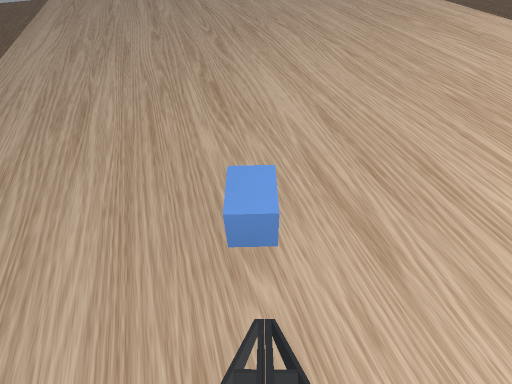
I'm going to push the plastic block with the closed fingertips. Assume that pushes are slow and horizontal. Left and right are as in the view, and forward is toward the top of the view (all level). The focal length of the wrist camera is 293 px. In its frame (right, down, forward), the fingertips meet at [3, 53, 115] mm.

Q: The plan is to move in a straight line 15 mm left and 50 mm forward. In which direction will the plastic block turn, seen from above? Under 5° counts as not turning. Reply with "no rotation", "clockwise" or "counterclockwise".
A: clockwise

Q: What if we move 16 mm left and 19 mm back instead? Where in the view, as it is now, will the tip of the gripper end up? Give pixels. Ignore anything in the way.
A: [219, 381]
